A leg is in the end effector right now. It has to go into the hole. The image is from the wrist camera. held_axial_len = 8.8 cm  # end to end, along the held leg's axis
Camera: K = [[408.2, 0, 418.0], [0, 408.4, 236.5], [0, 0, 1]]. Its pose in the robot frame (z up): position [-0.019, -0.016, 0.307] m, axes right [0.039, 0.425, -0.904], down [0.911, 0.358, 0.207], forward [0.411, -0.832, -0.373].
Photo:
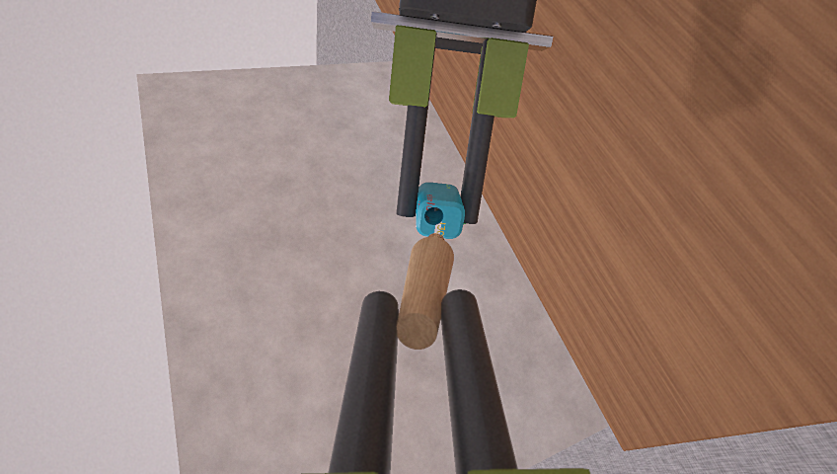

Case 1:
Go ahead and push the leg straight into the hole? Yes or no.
No. Tilt the leg's back end 6.0° right and 6.6° away from the camera, pivoting on its tip. Move the leg 0.8 mm right and 2.6 mm toward the camera. Then push it straight in.
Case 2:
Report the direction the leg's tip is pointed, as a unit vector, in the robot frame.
[0.11, -0.85, -0.51]
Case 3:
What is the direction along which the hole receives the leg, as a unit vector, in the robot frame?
[0.00, -0.91, -0.42]
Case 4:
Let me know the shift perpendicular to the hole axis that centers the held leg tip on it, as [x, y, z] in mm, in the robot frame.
[-2.6, 0.2, -0.5]
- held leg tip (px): (435, 241)
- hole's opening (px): (434, 216)
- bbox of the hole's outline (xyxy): [424, 207, 443, 225]
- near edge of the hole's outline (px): (433, 207)
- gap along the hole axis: 29.4 mm
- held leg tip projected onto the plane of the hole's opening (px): (433, 220)
